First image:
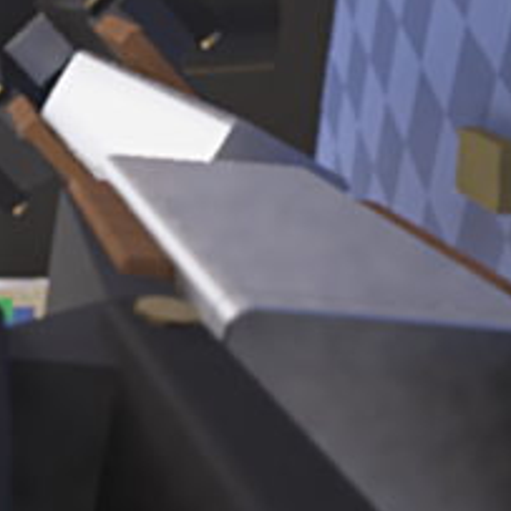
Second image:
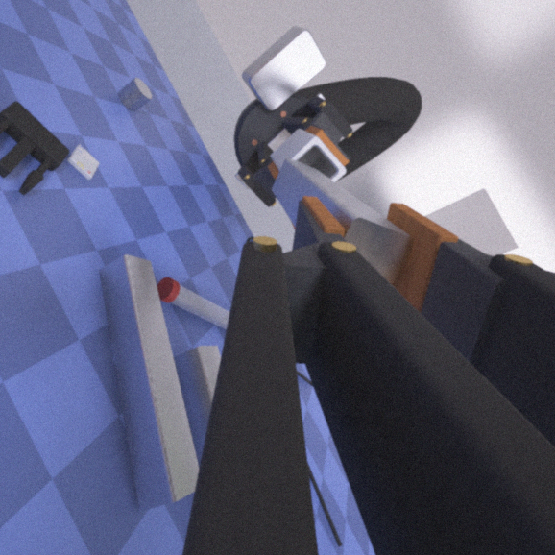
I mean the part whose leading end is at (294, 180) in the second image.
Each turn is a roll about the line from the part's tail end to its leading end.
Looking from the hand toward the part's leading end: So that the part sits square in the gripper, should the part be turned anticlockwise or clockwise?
Anticlockwise
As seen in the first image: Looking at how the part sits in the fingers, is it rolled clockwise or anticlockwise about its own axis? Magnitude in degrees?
Anticlockwise, 18 deg
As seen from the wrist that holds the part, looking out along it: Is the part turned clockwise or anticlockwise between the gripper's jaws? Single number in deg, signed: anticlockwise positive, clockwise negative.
-18
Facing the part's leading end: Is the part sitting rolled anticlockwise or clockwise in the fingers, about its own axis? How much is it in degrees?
Anticlockwise, 18 deg
